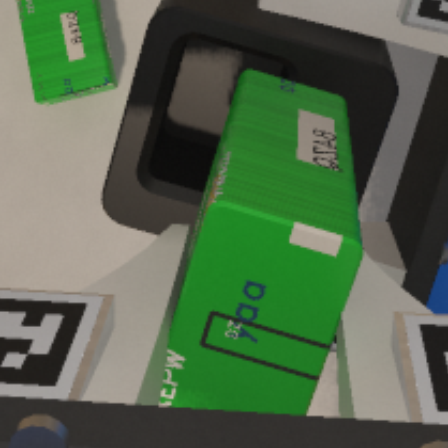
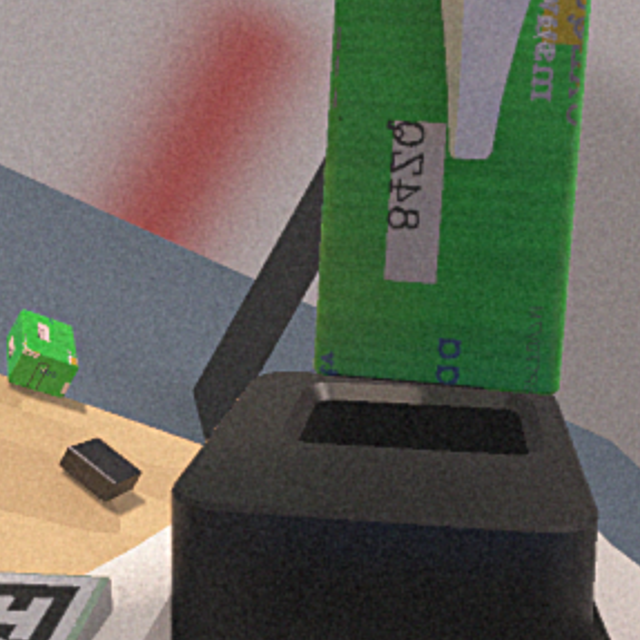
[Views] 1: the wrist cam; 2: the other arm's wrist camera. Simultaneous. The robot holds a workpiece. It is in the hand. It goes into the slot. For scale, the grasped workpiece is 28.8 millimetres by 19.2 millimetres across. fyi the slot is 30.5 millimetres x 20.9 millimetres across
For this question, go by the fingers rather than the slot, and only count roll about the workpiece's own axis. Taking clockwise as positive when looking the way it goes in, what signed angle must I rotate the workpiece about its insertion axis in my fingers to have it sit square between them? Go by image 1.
-14°
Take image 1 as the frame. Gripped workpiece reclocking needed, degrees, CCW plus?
+14°
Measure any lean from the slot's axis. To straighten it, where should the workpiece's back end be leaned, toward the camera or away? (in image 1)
It should be leaned away from the camera.
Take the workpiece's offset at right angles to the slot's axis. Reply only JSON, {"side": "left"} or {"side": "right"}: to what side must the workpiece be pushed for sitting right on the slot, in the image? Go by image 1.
{"side": "left"}
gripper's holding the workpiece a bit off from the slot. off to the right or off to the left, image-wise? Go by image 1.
to the right
